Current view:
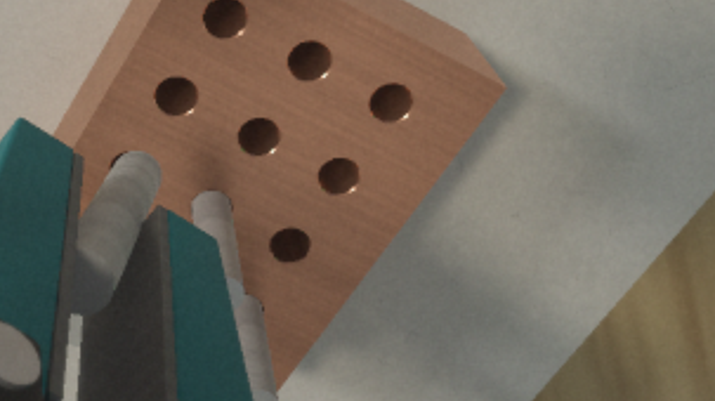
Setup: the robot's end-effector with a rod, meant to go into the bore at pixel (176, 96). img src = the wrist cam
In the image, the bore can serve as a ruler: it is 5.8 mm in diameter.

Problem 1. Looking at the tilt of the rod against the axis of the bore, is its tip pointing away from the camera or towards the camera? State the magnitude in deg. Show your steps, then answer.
Tip at (137, 174)
30 mm back along its center line: (87, 268)
If it were straight, that would be at (138, 360)
The difference has a component of 83.0 px towards the camera
At about 9.88 px/mm, that's 83.0 / 9.88 = 8.4 mm
Its rear end leans asin(8.4 / 30) = 16° that way, so its tip points away from the camera
So: away, 16 degrees

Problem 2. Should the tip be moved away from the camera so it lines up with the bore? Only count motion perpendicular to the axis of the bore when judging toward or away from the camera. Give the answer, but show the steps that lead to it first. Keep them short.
Tip at (137, 174), bore at (176, 96)
Gap along the axis ≈ 25.5 mm
Pushed straight in, it lands at (136, 76)
Its miss has a component of 22.5 px towards the camera
Scale that way ≈ 6.72 px/mm
Offset = 22.5 / 6.72 = 3.3 mm
So: yes

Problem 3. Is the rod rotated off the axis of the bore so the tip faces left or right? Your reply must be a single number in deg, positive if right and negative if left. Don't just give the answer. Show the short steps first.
Tip at (137, 174)
30 mm back along its center line: (87, 268)
If it were straight, that would be at (138, 360)
The difference has a component of 45.3 px left
At about 12.05 px/mm, that's 45.3 / 12.05 = 3.8 mm
Its rear end leans asin(3.8 / 30) = 7° that way, so its tip points right
So: 7

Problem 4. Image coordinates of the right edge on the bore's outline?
(197, 95)

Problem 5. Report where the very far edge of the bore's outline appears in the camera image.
(177, 115)

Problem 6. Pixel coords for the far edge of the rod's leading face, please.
(137, 199)

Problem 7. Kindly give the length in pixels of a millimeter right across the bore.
7.4

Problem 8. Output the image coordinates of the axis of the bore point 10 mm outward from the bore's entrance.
(179, 132)

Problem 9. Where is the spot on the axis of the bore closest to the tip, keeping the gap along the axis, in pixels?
(185, 199)

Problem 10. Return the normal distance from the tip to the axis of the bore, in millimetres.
6.2 mm
